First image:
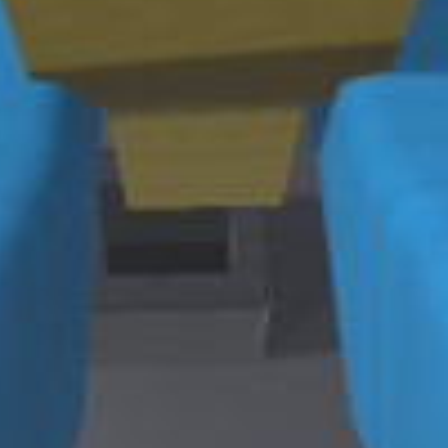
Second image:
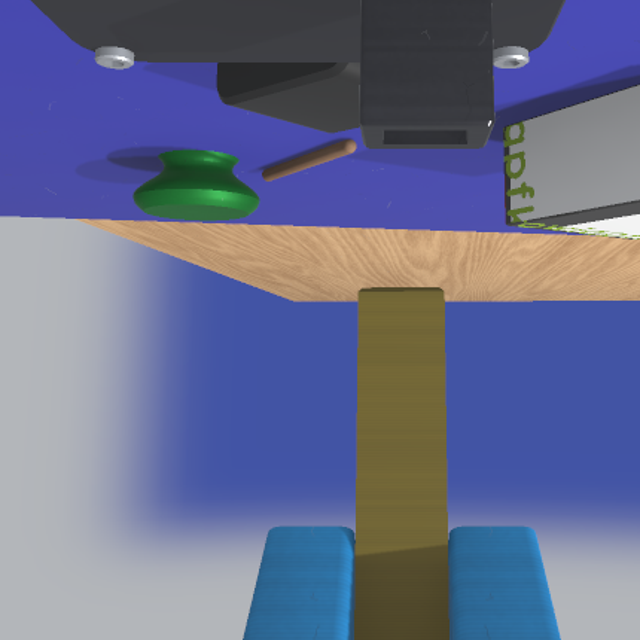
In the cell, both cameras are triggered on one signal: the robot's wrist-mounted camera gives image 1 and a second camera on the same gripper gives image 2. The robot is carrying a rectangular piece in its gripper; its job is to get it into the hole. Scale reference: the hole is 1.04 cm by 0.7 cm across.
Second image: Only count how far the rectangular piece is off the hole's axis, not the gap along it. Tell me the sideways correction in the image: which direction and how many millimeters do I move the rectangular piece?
Right, 3.0 mm
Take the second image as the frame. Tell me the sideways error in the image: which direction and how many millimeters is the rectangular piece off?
Left, 3.0 mm
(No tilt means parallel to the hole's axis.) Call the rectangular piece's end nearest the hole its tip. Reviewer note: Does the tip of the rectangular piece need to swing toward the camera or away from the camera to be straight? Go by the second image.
The tip needs to swing 4.3° toward the camera.
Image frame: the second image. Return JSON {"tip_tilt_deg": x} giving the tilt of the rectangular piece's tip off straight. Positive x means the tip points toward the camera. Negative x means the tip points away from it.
{"tip_tilt_deg": -4.3}
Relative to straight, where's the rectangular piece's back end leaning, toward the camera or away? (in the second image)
It's leaning toward the camera.
